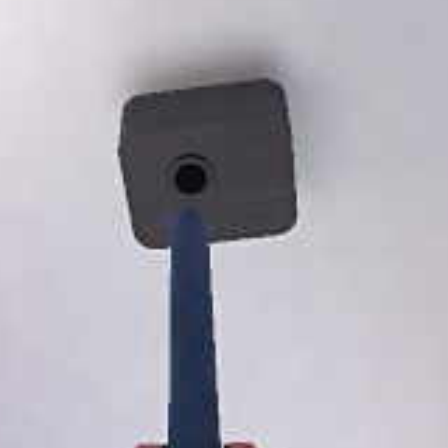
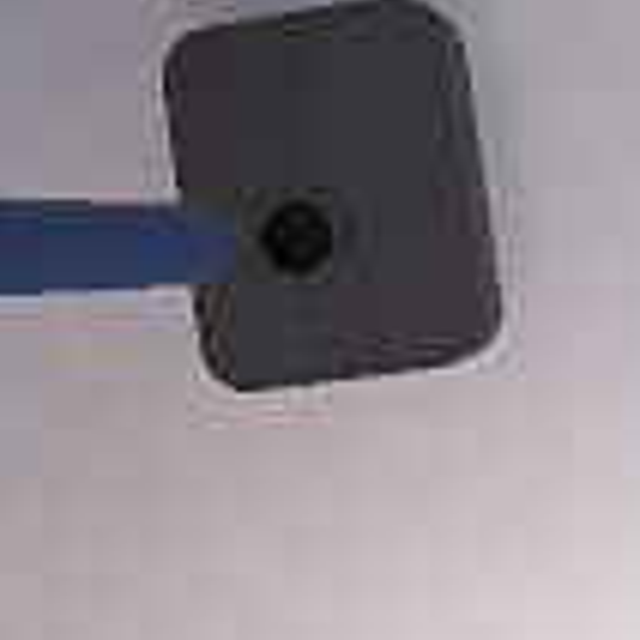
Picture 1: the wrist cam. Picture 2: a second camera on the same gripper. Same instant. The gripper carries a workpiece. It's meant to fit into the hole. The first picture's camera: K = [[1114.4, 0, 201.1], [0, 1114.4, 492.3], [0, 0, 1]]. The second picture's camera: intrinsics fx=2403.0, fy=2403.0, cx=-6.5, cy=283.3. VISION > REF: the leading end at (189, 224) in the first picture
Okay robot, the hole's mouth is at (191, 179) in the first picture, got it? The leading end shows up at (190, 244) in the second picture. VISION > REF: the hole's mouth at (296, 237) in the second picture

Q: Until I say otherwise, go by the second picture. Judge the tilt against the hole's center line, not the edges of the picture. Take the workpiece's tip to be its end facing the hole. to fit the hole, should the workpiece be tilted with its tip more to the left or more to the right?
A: left
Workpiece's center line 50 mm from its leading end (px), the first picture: (192, 339)
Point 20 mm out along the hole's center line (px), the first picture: (191, 223)
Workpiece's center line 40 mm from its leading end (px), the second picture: (16, 247)
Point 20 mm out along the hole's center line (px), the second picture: (259, 238)
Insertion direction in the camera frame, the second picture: [0.30, -0.02, 0.95]
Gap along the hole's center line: 29 mm
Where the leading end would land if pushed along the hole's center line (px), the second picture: (251, 242)
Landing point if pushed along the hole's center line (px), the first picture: (188, 159)
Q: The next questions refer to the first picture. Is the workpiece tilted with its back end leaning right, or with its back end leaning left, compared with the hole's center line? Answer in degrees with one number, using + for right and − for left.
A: 0
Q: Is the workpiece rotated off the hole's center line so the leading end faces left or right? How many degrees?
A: 0°
